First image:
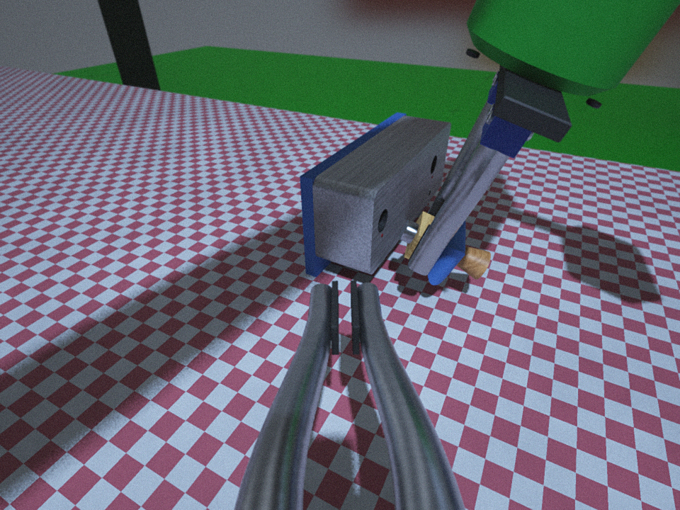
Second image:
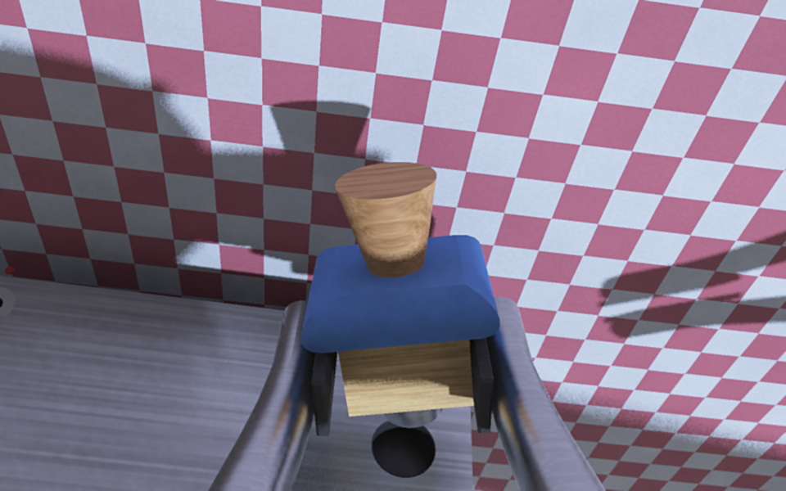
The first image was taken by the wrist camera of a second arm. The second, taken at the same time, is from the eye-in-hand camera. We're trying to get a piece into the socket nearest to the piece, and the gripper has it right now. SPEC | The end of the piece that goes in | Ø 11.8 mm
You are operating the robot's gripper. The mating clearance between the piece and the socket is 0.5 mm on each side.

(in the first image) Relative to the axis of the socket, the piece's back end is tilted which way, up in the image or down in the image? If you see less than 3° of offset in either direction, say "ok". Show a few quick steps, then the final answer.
Tip at [403, 229]
30 mm back along its center line: [453, 252]
If it were straight, that would be at [459, 244]
The difference has a component of 9.6 px down in the image
At about 1.92 px/mm, that's 9.6 / 1.92 = 5.0 mm
Its back end leans asin(5.0 / 30) = 10° that way, so its tip points up in the image
Answer: down

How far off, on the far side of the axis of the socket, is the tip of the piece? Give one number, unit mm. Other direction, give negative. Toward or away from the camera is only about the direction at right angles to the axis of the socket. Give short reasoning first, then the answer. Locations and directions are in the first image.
The first image: tip at [403, 229], socket at [382, 220]
The second image: tip at [413, 408], socket at [403, 446]
Let g be the gap along the axis, d the offset away from the first image's camera, and s the offset downward in the first image
s ≈ 1.4 mm
In the first image it looks 11.9 mm out along the axis: 0.95 g + 0.32 d = 11.9
In the second image it looks -0.6 mm across the axis (right is positive): -0.95 d + 0.3 s = -0.6
Solving: g = 12.2 mm, d = 1.1 mm
Answer: 1.1

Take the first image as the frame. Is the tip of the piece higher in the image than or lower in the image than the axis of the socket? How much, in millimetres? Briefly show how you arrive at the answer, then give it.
Tip at [403, 229], socket at [382, 220]
Gap along the axis ≈ 12.2 mm
Pushed straight in, it lands at [382, 223]
Its miss has a component of 2.7 px down in the image
Scale that way ≈ 1.84 px/mm
Offset = 2.7 / 1.84 = 1.5 mm
Answer: 1.5 mm lower

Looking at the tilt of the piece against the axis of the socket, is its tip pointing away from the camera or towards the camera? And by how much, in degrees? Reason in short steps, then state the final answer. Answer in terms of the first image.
If it were straight, the piece would be seen about 75° from end-on
It's seen about 99° from end-on
Its back end leans 99 - 75 = 24° away from the camera, so its tip points towards the camera
Answer: 24° towards
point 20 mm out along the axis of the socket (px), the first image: [417, 230]
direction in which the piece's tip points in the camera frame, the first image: [-0.91, -0.41, -0.04]
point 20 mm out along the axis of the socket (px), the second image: [420, 395]
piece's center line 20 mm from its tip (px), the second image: [402, 319]
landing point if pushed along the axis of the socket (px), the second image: [403, 438]

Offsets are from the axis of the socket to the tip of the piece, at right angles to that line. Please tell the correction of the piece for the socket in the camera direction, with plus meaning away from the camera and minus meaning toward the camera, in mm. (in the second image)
-1.7 mm
